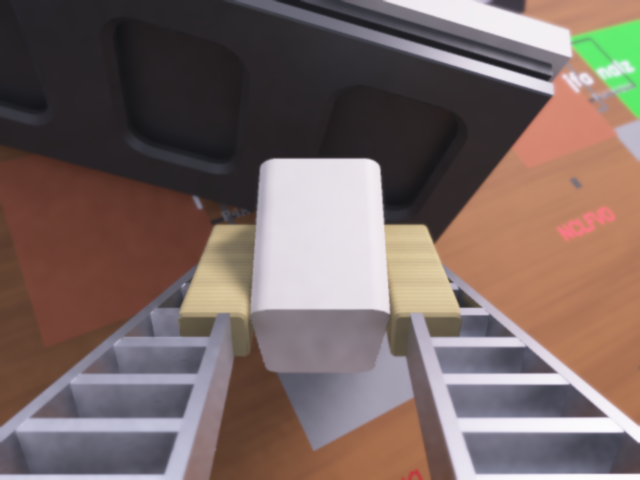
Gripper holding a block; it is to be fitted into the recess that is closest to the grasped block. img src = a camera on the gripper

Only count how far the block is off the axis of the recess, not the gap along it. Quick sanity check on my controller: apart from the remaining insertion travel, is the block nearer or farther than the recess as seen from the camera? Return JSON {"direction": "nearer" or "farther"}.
{"direction": "nearer"}
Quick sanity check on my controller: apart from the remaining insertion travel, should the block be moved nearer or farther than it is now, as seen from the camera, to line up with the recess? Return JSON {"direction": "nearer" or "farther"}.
{"direction": "farther"}
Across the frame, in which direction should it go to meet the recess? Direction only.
right
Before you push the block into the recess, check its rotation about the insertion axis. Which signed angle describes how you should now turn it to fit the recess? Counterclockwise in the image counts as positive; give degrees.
-11°
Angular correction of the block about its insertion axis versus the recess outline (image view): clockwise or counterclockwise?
clockwise
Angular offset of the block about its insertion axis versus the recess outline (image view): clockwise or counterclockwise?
counterclockwise
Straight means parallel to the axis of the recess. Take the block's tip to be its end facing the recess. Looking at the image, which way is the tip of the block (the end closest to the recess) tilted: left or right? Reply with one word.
left
